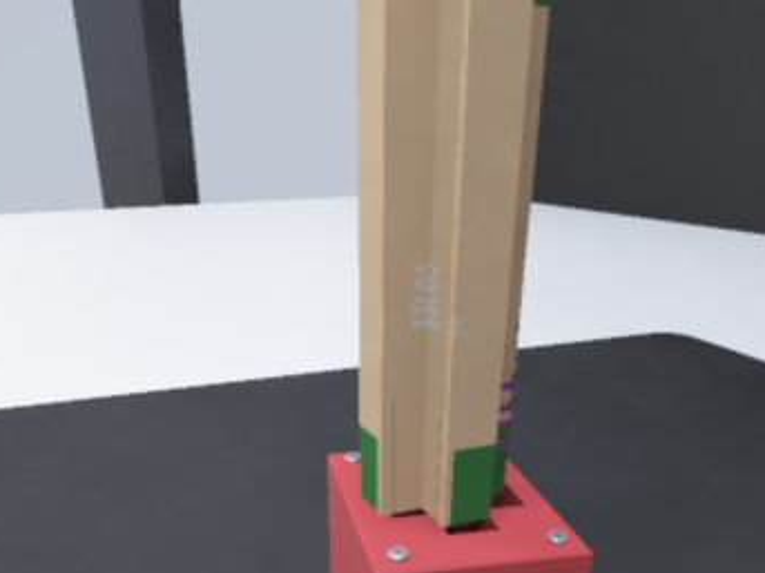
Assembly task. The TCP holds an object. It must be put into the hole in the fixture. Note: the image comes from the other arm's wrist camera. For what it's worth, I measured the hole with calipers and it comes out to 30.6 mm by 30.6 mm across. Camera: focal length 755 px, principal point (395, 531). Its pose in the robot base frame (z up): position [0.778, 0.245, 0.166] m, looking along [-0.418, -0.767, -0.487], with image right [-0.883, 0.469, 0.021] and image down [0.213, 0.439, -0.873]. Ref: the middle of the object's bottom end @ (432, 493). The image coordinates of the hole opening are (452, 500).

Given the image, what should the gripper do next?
Turn the object 12 degrees clockwise, as seen from its top. Shift the object 4.5 mm right and 1.6 mm away from the camera. Then push it straight in.
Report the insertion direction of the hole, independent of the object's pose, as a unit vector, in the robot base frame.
[0.00, 0.00, -1.00]
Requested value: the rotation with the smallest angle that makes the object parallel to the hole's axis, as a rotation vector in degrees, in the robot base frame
[-1, 0, 0]
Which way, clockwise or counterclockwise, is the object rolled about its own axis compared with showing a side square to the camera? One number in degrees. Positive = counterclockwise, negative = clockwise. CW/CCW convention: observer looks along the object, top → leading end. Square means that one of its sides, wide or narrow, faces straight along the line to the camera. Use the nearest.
29
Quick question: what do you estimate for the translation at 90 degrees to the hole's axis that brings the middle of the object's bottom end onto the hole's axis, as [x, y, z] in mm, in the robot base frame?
[-4.7, 1.1, 0.0]
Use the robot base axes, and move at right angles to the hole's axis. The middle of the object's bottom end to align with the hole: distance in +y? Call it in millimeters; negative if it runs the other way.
1.1
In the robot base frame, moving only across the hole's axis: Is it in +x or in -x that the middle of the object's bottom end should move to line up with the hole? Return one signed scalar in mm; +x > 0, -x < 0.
-4.7
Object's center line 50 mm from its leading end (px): (442, 257)
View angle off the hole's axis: 63 degrees
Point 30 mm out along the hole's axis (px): (460, 370)
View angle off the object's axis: 65 degrees
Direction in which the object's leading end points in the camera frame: [-0.02, 0.88, 0.47]
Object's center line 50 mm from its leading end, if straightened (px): (444, 258)
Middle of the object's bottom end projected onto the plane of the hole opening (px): (432, 502)
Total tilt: 1 degree
